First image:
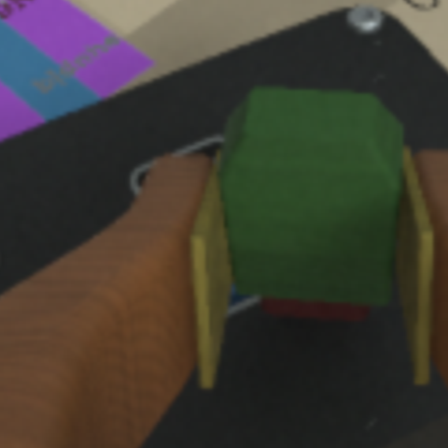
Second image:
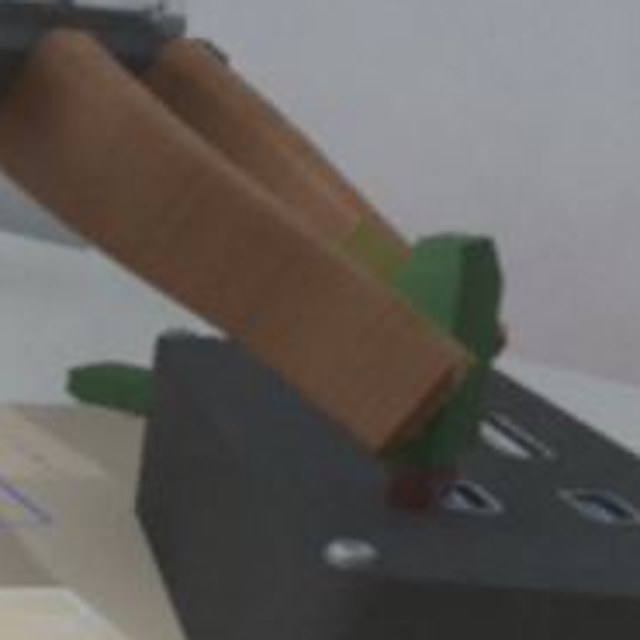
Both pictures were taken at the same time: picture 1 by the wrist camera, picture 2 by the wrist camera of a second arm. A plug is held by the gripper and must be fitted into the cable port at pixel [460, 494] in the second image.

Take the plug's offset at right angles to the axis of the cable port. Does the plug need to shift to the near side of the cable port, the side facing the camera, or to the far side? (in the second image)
far
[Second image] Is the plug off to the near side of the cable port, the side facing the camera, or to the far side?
near
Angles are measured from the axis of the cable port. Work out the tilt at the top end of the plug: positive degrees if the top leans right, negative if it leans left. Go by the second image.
-2°
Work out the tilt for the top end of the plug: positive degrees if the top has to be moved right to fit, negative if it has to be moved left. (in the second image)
+2°
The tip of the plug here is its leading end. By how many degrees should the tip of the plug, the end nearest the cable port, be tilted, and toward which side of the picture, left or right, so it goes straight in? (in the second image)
2° to the left
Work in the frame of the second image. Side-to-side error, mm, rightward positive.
-5.5 mm
